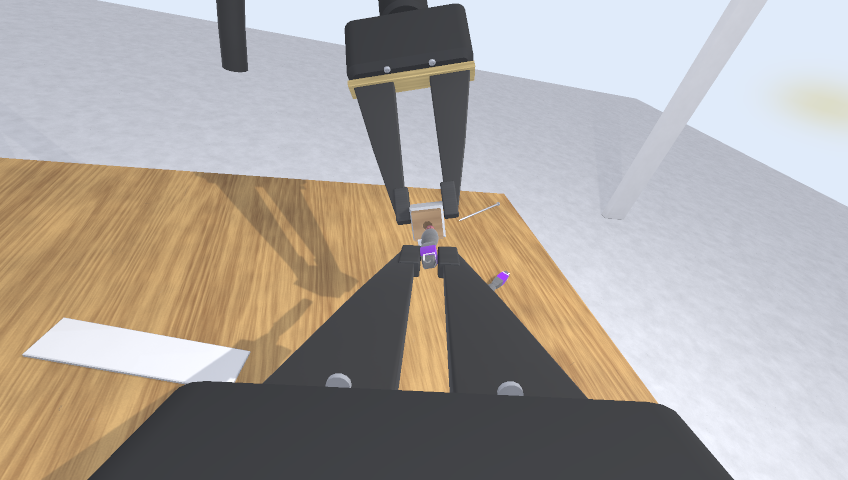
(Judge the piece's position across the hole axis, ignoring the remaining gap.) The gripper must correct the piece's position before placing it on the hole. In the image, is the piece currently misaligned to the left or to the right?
To the right
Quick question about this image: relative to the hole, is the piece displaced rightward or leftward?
It's displaced rightward.
